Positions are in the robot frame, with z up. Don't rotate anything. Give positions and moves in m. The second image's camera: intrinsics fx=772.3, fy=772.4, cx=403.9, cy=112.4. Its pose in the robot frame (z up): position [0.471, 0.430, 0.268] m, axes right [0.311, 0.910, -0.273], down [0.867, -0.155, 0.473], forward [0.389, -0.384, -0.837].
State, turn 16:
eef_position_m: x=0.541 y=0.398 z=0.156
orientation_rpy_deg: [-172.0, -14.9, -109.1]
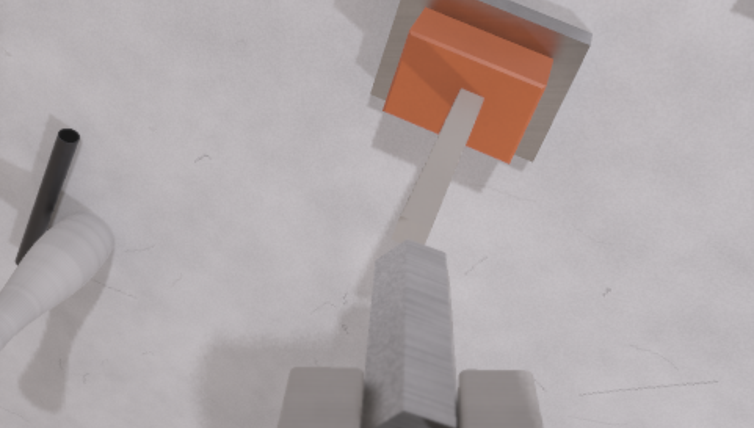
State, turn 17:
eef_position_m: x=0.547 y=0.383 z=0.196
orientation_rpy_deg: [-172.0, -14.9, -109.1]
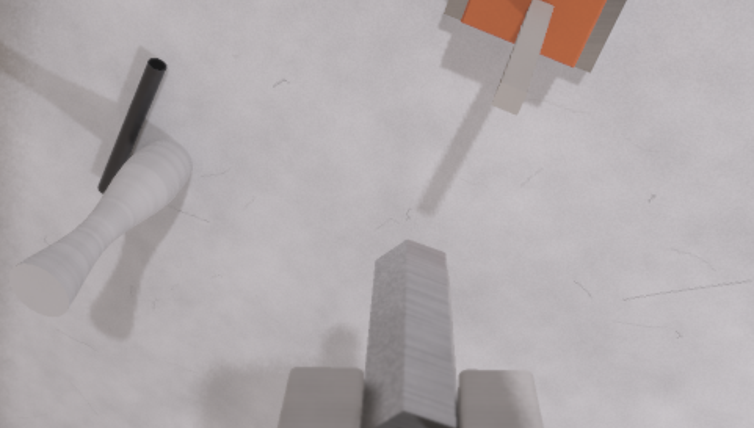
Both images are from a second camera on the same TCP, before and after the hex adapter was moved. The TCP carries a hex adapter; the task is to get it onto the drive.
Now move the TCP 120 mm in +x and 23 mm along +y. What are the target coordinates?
x=0.667 y=0.406 z=0.196

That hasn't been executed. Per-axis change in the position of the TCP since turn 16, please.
x=0.006 y=-0.015 z=0.040
